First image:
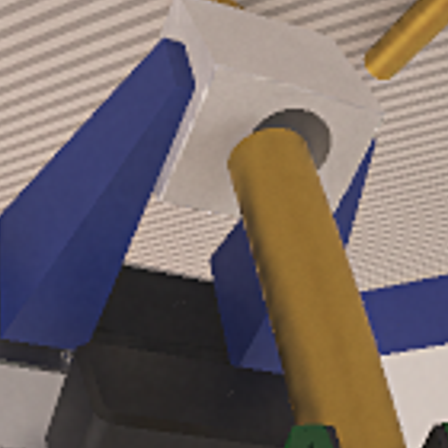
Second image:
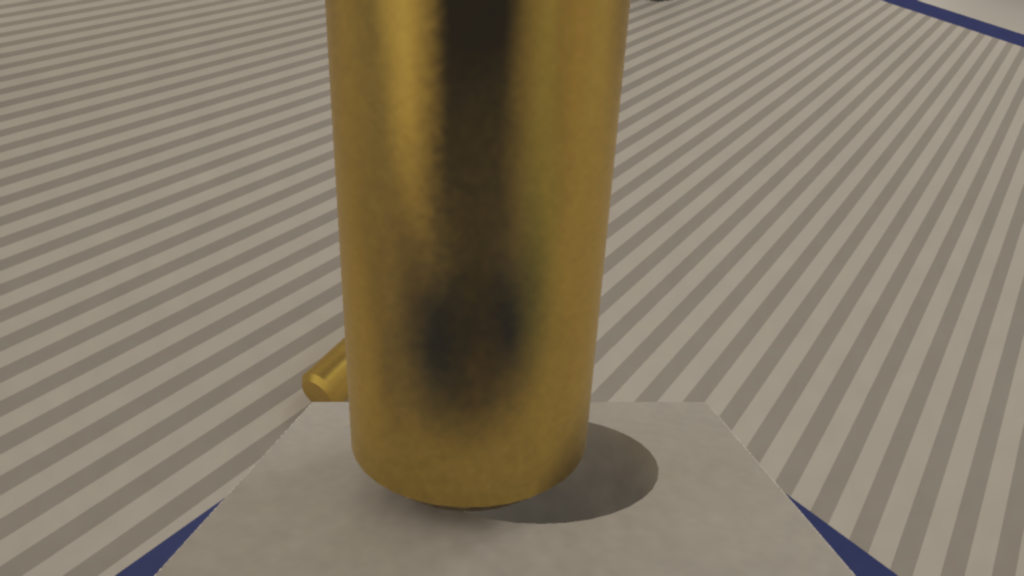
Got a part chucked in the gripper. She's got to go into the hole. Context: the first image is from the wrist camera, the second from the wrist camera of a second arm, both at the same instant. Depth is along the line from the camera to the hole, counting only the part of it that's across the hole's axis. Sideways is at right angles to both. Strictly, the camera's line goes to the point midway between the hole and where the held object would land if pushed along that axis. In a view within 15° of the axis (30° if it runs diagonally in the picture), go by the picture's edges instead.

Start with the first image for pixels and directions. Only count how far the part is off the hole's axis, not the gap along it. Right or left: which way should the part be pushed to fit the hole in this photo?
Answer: It should be pushed to the right.
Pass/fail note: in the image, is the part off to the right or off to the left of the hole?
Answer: Off to the left
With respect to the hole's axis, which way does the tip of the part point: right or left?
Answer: Right
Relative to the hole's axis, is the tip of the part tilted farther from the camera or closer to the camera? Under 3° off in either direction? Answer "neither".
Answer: Closer
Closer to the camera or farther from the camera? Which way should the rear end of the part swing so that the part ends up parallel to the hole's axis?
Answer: Closer
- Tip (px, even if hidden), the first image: (266, 152)
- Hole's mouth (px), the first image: (288, 147)
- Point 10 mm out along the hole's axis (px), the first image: (306, 180)
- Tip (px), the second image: (469, 451)
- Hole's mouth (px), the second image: (536, 459)
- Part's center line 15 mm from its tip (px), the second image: (474, 219)
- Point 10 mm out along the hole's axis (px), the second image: (537, 310)
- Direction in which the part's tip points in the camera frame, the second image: [-0.04, 0.93, 0.36]
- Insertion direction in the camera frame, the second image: [0.00, 0.98, 0.18]
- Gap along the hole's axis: 1 mm
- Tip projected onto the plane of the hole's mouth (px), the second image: (469, 469)
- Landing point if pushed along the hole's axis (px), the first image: (264, 149)
